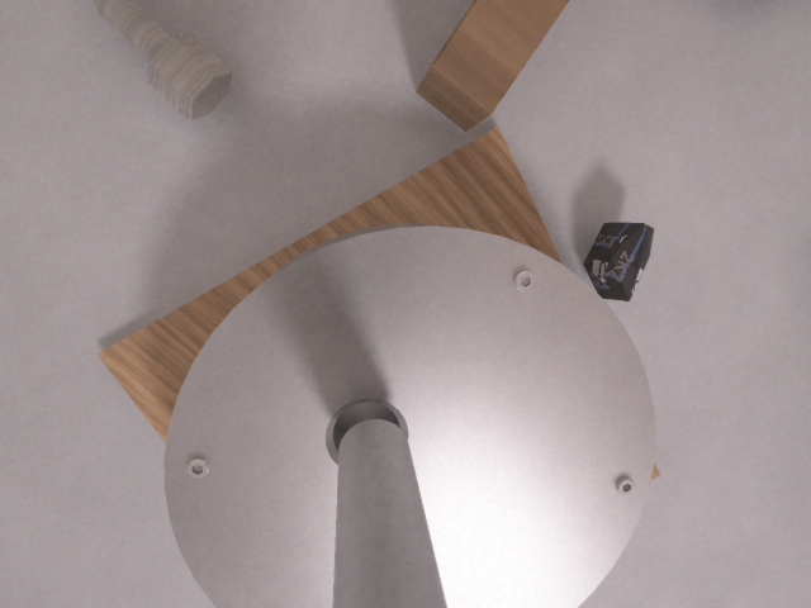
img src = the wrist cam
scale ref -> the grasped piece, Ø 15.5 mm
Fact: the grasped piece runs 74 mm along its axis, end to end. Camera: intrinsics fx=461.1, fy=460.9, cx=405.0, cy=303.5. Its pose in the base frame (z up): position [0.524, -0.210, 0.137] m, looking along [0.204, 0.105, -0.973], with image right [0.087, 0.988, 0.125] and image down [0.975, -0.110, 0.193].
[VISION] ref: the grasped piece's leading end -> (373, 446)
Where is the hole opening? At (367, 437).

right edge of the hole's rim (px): (401, 432)
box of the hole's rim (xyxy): [332, 405, 401, 468]
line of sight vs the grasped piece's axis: 30.8°
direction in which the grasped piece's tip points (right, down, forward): [-0.12, -0.23, 0.97]
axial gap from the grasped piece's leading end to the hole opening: 7 mm
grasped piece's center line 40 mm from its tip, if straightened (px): (390, 588)
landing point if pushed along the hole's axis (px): (372, 431)
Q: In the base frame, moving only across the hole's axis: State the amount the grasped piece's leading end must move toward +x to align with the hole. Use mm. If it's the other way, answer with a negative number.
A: 1
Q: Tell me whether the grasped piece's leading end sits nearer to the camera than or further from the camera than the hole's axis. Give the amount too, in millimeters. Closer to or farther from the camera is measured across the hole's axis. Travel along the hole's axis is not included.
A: nearer, 1 mm
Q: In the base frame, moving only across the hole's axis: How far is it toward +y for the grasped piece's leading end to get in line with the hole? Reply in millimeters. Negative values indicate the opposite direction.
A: -1
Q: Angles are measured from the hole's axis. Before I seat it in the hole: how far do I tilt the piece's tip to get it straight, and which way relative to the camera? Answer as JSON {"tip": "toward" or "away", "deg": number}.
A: {"tip": "away", "deg": 2.4}
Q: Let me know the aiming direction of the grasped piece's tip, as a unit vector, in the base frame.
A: [-0.04, 0.01, -1.00]
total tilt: 2.4°
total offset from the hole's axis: 2 mm
